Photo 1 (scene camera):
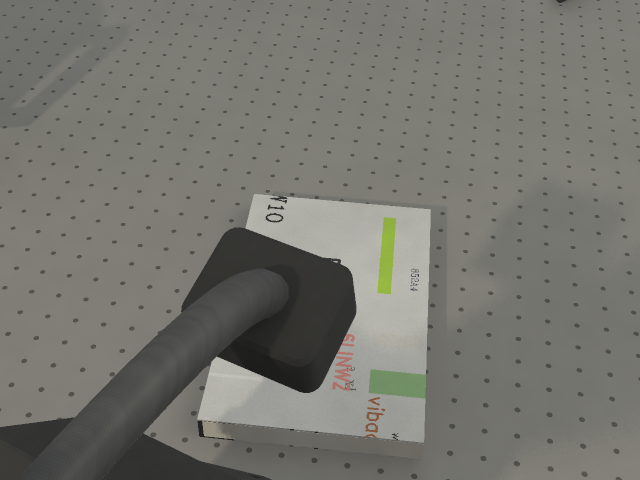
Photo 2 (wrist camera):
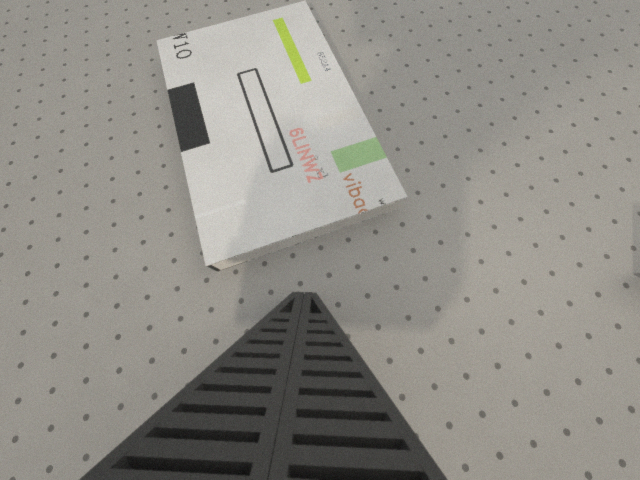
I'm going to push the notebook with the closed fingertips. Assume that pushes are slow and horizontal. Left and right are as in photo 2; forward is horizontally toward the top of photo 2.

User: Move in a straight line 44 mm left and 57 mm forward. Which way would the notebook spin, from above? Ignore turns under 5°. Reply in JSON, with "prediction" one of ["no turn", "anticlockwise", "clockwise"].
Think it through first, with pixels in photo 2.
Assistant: The push goes from (304, 303) to (219, 186).
In photo 2, it goes mostly up.
The center of mass is at (267, 117).
The push's line passes left of the center of mass.
Pushing up, left of the center of mass, turns it clockwise.
Answer: {"prediction": "clockwise"}
